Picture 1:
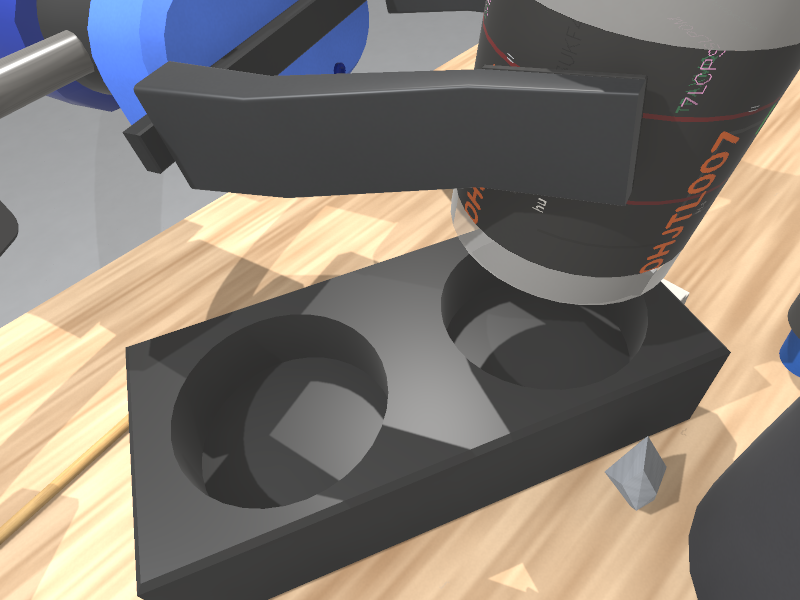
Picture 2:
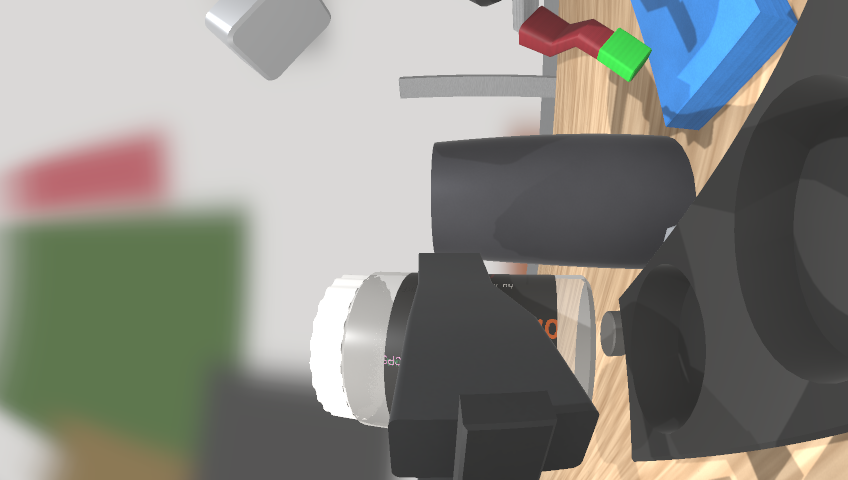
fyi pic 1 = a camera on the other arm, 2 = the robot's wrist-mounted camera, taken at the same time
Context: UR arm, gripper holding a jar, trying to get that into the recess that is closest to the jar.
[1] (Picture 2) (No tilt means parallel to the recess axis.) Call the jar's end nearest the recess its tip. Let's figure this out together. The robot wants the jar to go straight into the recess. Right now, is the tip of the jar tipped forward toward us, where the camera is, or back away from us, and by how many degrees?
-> Forward toward us, 8.5 degrees.

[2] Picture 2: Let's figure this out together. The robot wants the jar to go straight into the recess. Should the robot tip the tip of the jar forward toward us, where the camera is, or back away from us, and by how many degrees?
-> Back away from us, 8.5 degrees.

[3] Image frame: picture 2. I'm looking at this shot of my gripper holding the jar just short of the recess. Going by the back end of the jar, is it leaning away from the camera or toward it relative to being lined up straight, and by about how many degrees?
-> Away from the camera, 8.5°

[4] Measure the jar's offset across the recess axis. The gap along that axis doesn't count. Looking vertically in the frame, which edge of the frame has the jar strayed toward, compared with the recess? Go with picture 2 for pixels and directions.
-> The bottom edge

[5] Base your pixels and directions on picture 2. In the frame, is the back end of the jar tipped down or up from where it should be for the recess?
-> up

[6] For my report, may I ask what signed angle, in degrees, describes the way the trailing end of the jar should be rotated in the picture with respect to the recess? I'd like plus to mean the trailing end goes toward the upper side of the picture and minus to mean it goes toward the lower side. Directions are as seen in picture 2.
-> -2.5°

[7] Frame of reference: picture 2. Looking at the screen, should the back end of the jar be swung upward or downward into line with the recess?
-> downward

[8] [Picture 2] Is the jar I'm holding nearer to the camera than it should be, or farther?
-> It's farther than it should be.

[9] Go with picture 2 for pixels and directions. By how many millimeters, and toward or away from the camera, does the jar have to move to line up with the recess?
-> 2.5 mm toward the camera.
